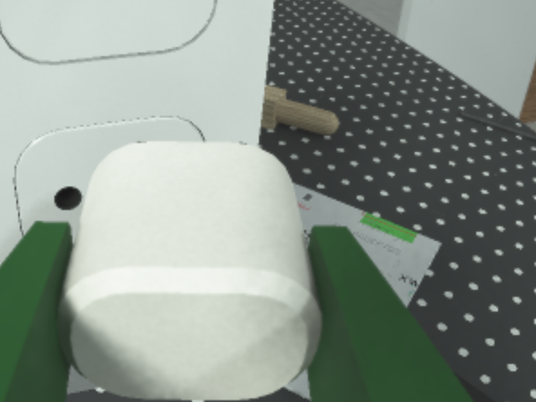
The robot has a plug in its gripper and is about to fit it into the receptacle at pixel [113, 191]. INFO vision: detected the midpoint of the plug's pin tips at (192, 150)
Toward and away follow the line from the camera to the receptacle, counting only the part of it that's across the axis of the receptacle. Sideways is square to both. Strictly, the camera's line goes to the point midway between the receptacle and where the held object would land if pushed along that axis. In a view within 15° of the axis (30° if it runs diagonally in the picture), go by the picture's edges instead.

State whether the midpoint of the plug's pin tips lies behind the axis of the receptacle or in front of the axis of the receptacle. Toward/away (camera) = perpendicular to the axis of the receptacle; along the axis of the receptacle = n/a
in front

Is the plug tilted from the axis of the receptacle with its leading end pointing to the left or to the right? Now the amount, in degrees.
right, 17°

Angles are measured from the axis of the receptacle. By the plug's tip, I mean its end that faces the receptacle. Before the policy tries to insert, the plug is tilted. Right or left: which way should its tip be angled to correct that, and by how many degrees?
Left, 17 degrees

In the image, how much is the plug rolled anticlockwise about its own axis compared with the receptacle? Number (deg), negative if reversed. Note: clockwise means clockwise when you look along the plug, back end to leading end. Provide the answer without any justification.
+2

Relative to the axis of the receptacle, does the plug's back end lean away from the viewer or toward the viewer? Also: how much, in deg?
toward, 9°

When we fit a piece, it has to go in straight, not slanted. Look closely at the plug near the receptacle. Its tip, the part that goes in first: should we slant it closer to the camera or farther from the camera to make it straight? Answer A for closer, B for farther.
A

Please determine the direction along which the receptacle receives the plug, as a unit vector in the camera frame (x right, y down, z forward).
[-0.33, -0.56, 0.76]

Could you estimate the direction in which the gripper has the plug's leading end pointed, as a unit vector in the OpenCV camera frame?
[0.00, -0.56, 0.83]

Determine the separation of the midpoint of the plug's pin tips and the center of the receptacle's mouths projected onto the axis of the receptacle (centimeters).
0.4 cm

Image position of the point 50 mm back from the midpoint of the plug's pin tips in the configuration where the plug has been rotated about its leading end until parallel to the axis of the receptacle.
(308, 329)

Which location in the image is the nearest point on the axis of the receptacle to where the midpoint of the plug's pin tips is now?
(118, 202)

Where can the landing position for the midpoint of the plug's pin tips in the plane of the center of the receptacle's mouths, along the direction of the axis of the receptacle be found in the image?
(185, 140)

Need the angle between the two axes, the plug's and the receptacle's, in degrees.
19°
